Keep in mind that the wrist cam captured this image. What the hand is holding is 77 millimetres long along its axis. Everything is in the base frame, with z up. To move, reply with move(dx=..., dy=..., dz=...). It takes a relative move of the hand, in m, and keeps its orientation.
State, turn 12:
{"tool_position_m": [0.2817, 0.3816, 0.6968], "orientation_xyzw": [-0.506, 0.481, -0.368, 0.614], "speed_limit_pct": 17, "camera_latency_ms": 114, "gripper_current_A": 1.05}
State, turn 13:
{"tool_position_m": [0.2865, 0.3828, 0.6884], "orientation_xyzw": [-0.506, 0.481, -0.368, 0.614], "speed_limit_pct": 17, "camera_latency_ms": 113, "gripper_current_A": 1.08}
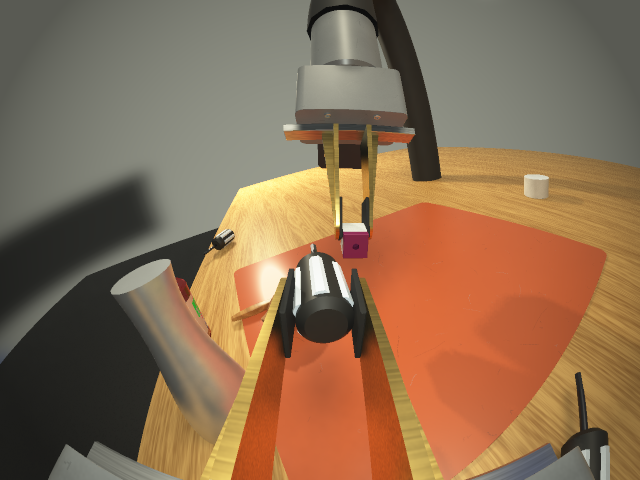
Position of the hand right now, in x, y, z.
[0.2865, 0.3828, 0.6884]
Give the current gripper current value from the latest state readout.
1.08 A
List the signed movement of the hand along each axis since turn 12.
[0.0048, 0.0012, -0.0084]
